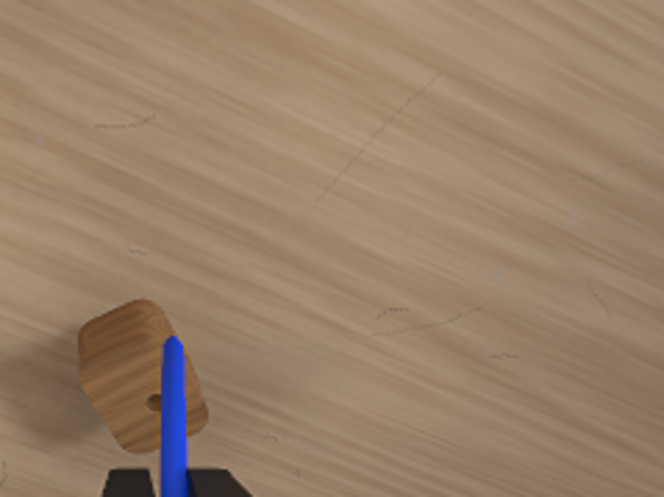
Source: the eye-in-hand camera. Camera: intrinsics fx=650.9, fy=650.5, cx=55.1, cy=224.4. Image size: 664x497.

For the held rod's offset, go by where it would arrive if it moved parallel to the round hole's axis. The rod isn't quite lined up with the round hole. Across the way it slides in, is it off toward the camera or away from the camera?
toward
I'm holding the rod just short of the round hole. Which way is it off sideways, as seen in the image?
Right.
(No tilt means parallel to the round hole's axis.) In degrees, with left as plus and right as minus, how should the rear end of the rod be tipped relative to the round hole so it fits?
-9°
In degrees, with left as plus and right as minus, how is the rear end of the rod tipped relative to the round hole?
+9°
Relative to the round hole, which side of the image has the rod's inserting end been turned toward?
Right
